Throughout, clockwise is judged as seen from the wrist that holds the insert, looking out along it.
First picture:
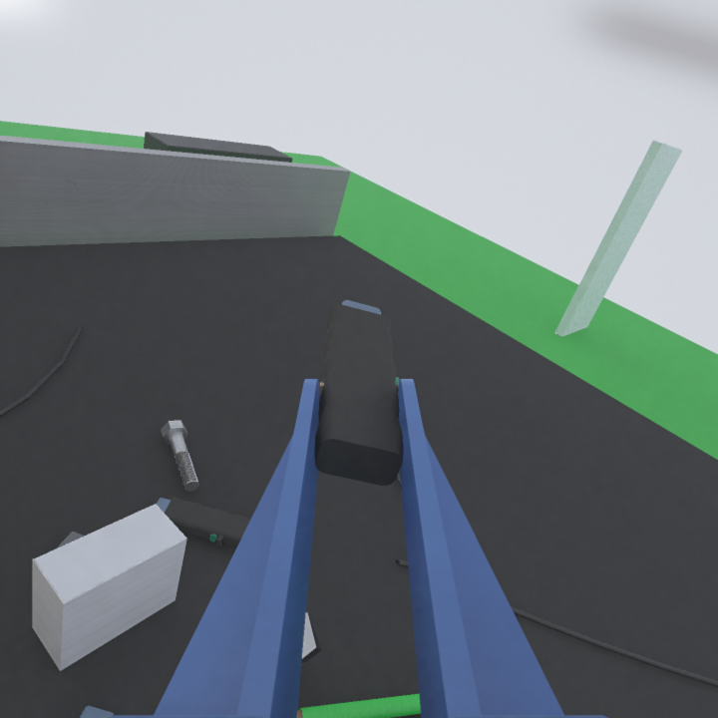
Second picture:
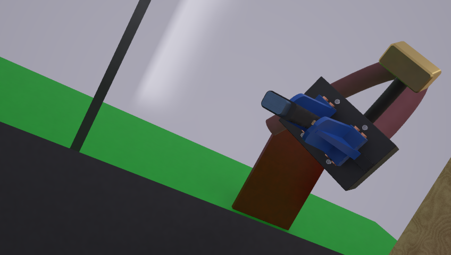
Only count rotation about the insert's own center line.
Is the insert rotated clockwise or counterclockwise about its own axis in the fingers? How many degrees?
16° clockwise
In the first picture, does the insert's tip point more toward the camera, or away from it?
away
